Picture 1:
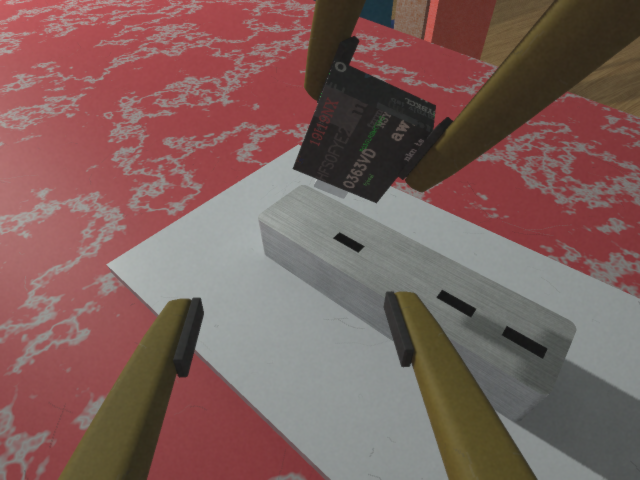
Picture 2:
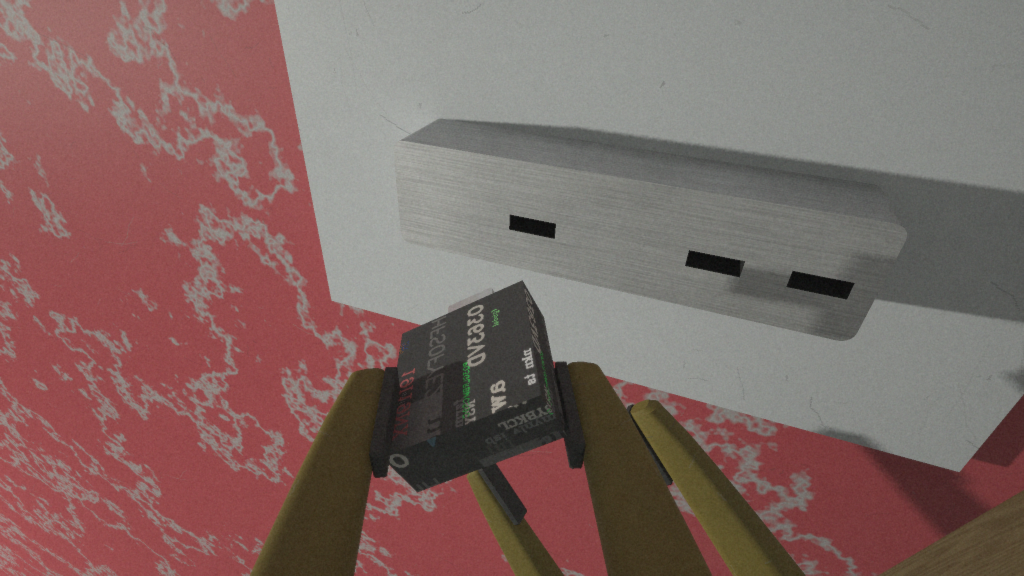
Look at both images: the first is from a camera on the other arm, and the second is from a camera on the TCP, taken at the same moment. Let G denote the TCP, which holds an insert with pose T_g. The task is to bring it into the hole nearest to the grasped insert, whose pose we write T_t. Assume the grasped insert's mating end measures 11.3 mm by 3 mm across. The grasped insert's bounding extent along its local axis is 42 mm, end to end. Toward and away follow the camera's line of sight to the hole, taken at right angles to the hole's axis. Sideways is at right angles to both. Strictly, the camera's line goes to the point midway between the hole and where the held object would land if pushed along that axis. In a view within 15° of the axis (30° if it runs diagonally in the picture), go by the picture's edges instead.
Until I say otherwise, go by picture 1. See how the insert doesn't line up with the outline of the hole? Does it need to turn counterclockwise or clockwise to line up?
clockwise

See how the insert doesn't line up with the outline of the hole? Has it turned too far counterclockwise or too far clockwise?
counterclockwise

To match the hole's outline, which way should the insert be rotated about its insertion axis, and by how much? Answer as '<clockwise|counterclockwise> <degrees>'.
clockwise 28

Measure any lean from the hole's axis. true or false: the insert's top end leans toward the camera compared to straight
true

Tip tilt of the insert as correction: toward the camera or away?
As correction, the tip should be tilted 15° toward the camera.

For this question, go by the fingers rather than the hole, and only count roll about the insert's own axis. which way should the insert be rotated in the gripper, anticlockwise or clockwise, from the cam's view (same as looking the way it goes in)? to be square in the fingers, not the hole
clockwise

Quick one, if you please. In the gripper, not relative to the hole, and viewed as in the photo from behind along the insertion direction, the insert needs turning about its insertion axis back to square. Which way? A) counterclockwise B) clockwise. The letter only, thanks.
B

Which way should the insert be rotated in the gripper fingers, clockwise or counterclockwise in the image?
Clockwise

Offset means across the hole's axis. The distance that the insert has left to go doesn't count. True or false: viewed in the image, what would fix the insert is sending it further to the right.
True

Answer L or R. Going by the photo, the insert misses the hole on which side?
L

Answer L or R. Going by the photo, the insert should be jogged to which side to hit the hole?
R

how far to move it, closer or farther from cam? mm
farther, 3 mm

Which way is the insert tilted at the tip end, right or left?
Left
